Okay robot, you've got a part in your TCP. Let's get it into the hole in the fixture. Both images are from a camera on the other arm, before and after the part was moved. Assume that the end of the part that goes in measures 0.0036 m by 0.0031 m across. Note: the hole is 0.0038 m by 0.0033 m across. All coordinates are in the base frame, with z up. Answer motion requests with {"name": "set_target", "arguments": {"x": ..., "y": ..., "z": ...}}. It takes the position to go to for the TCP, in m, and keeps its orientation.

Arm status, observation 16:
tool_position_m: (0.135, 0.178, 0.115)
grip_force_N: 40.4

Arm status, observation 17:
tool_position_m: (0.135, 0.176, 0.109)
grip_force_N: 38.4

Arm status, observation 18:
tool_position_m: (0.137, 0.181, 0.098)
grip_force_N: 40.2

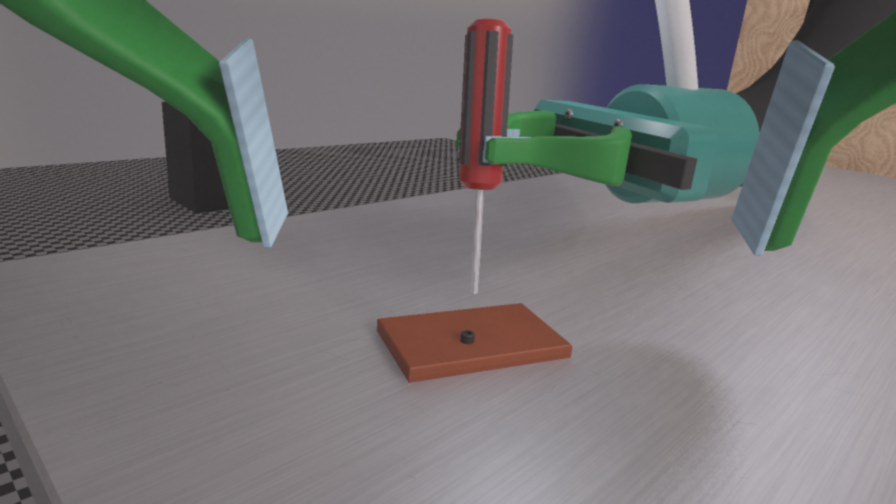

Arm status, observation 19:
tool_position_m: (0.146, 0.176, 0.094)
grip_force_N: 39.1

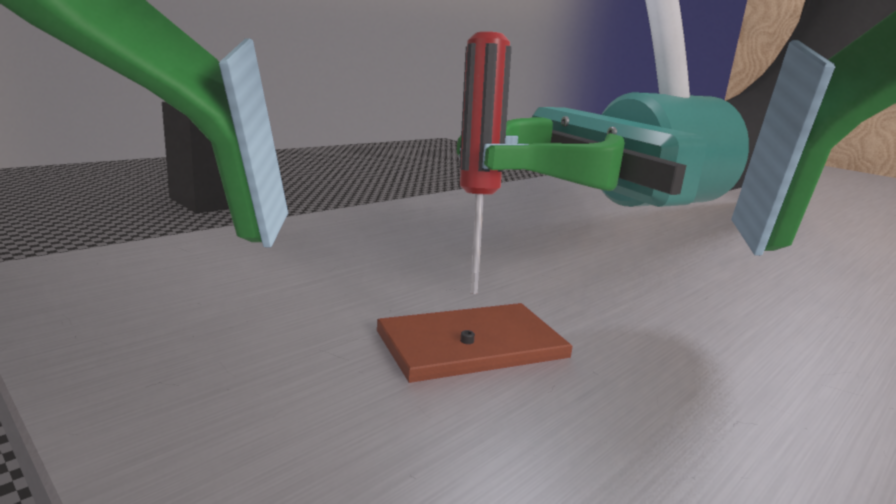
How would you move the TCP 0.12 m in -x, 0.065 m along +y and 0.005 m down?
{"name": "set_target", "arguments": {"x": 0.026, "y": 0.241, "z": 0.089}}
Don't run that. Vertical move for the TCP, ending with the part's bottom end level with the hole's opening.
{"name": "set_target", "arguments": {"x": 0.146, "y": 0.176, "z": 0.075}}
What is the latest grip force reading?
39.1 N
